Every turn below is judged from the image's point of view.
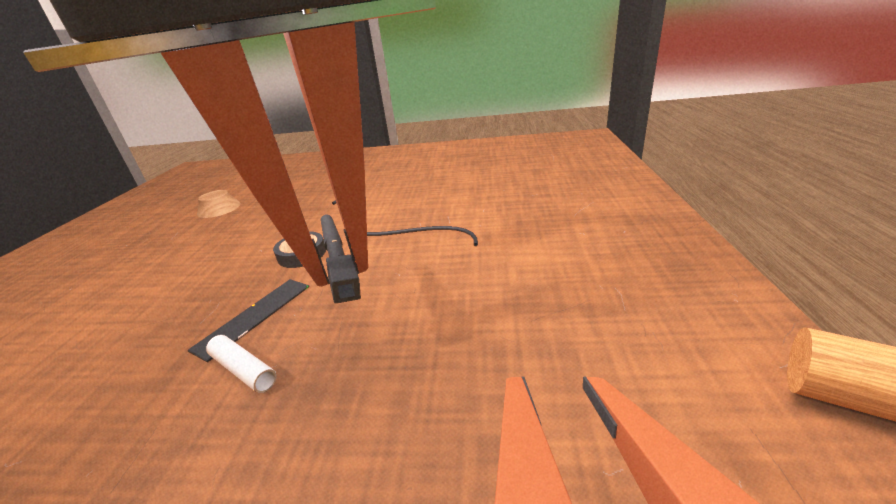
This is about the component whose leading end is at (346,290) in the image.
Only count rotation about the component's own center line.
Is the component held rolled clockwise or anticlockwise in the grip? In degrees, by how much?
Clockwise, 10°
